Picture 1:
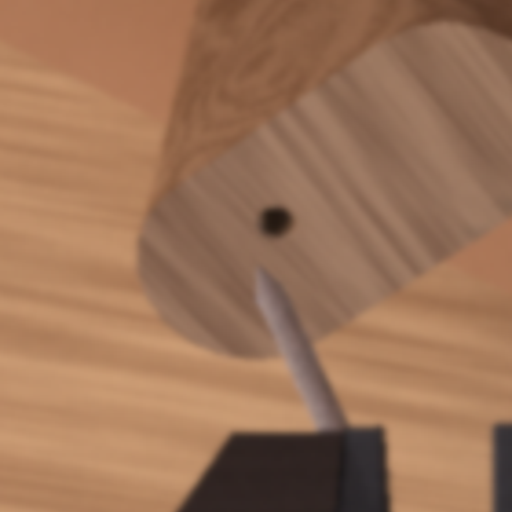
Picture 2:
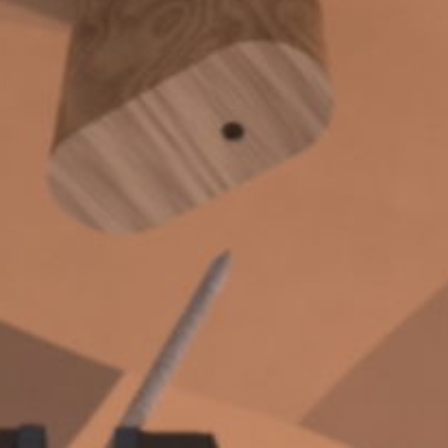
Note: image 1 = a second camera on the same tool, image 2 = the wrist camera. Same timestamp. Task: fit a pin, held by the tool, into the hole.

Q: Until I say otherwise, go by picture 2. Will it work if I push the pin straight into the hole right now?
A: No. Tilt the pin's rear end 20 deg right and 6 deg away from the camera, pivoting on its tip. Move the pin 0.5 mm right and 5.1 mm towards the camera. Then slide it straight in.
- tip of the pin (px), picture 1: x=258, y=267
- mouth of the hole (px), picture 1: x=277, y=223
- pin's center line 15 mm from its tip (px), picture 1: x=318, y=395
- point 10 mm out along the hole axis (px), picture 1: x=266, y=293
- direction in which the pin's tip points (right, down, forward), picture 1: [-0.34, -0.69, 0.64]
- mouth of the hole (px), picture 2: x=232, y=132
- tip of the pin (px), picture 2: x=229, y=250
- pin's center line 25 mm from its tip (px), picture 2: x=144, y=401
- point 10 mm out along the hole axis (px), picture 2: x=233, y=187
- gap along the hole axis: 14.7 mm
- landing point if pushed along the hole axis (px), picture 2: x=228, y=166
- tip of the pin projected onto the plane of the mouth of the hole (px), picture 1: x=274, y=164
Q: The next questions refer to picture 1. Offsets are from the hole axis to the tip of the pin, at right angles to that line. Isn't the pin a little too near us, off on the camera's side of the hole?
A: Yes
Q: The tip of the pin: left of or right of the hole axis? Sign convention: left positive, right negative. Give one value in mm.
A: 0.9
